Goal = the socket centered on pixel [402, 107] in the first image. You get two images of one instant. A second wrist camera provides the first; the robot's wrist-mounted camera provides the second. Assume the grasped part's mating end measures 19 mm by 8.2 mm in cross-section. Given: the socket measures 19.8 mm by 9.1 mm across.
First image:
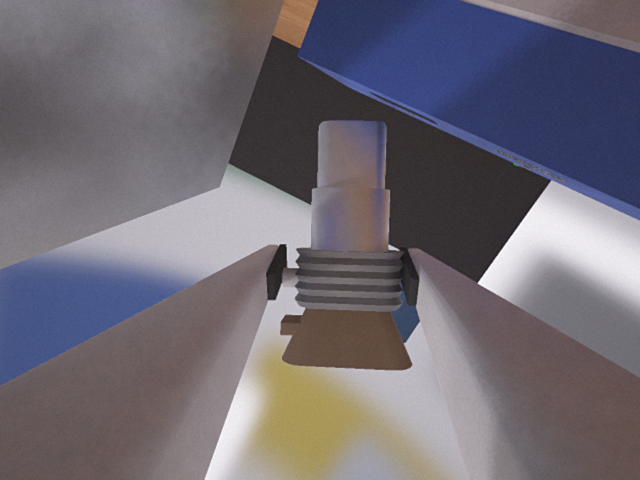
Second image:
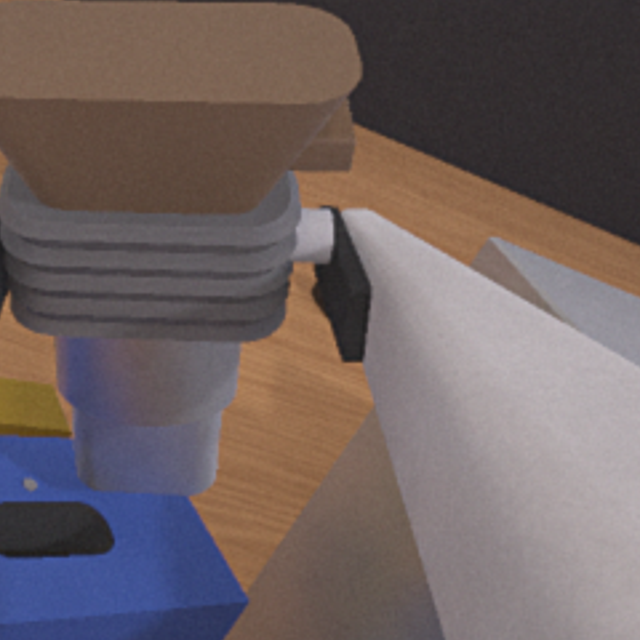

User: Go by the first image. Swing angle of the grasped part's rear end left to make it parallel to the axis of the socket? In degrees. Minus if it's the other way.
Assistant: 24

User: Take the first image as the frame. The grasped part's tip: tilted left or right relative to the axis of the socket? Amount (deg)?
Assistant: 24° left

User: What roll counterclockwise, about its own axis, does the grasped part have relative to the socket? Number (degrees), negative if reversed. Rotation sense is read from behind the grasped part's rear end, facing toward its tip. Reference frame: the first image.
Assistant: -26

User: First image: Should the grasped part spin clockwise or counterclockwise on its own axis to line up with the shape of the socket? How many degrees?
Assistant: 26° counterclockwise

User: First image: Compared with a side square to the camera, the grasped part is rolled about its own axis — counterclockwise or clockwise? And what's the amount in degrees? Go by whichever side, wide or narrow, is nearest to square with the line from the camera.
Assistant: 1° clockwise

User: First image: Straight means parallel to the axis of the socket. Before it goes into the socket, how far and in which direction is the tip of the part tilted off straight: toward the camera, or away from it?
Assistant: 18° away from the camera

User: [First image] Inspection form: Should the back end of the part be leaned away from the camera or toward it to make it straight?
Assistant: The back end should be leaned 18° away from the camera.

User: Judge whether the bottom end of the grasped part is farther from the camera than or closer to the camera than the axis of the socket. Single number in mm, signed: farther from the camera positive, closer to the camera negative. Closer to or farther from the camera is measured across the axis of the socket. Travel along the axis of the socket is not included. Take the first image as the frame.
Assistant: 6.6

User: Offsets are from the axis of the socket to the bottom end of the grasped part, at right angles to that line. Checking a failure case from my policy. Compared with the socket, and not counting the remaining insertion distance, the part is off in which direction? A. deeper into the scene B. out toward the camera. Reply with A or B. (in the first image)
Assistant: A
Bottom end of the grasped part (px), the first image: (352, 124)
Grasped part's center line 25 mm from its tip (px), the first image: (350, 213)
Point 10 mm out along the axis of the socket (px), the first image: (384, 144)
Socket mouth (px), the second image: (47, 528)
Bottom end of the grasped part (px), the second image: (145, 467)
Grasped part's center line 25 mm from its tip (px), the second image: (146, 348)
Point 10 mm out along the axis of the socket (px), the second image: (77, 473)
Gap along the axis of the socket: 9.3 mm
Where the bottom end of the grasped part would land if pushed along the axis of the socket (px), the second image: (117, 516)
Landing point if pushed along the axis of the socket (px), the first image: (367, 92)

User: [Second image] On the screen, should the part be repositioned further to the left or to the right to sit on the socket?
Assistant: It should be repositioned further to the left.

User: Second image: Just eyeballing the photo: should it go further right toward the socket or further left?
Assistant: It should go further left.

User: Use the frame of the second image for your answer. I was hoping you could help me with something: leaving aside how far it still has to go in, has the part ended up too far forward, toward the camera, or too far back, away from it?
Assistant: back

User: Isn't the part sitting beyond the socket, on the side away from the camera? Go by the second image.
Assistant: Yes
